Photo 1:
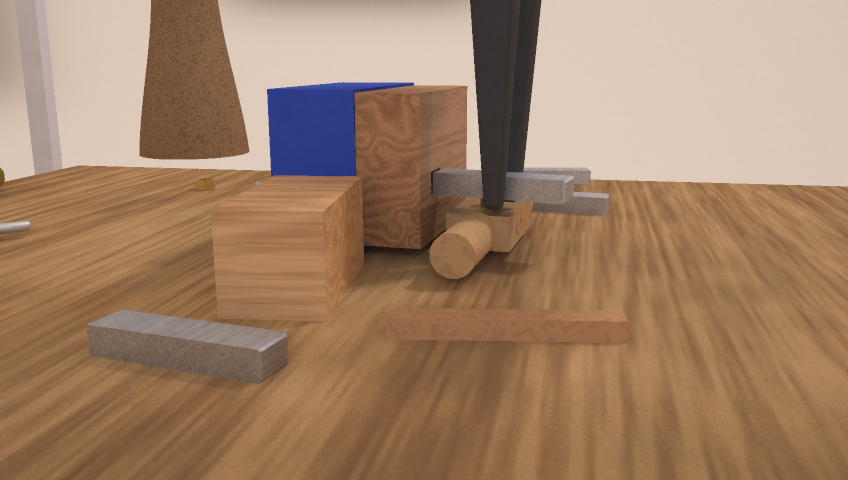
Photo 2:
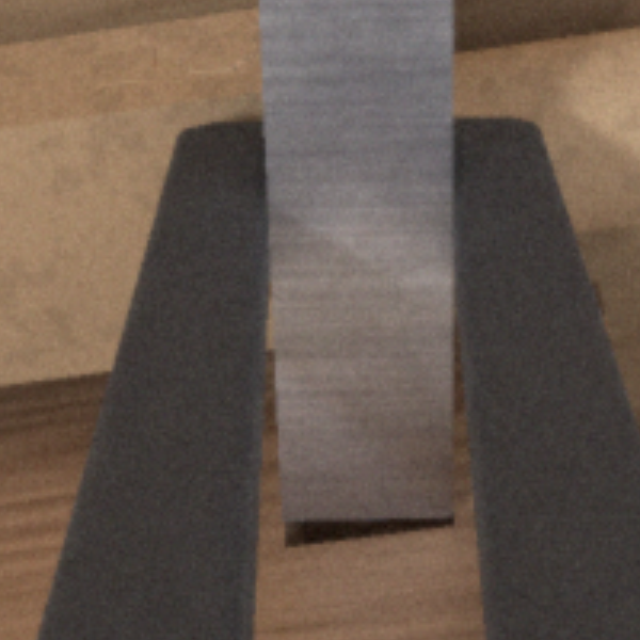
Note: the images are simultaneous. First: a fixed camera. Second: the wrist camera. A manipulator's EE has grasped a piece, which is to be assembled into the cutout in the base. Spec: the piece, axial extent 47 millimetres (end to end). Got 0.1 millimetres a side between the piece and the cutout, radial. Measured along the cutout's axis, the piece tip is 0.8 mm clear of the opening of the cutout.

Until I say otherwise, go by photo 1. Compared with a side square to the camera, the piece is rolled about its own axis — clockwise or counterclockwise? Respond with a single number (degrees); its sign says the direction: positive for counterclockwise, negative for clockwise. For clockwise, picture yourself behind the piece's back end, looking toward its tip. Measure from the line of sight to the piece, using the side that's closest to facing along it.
10

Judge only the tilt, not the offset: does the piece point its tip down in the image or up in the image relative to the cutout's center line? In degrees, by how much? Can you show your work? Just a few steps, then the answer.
Tip at [437, 180]
30 mm back along its center line: [520, 186]
If it were straight, that would be at [523, 184]
The difference has a component of 2.1 px down in the image
At about 2.98 px/mm, that's 2.1 / 2.98 = 0.7 mm
Its back end leans asin(0.7 / 30) = 1° that way, so its tip points up in the image
Answer: Up, 1 degree

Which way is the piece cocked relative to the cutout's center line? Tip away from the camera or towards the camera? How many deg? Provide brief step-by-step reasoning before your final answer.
If it were straight, the piece would be seen about 75° from end-on
It's seen about 67° from end-on
Its back end leans 75 - 67 = 8° towards the camera, so its tip points away from the camera
Answer: Away, 8 degrees
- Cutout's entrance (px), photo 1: [435, 180]
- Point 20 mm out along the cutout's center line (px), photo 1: [491, 183]
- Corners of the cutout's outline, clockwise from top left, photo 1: [430, 172], [440, 167], [440, 189], [430, 194]
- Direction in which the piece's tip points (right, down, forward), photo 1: [-0.91, -0.09, 0.41]
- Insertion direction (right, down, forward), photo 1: [-0.96, -0.06, 0.28]
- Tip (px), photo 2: [366, 486]
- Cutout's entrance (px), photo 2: [368, 495]
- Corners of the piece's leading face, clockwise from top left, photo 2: [294, 457], [437, 454], [441, 518], [292, 521]
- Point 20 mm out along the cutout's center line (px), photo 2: [319, 265]
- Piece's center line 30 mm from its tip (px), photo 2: [358, 122]
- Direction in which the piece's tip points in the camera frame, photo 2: [0.02, 0.91, 0.41]
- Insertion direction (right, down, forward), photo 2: [0.16, 0.90, 0.41]
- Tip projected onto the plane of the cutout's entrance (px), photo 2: [368, 496]
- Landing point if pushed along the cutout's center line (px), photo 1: [435, 180]
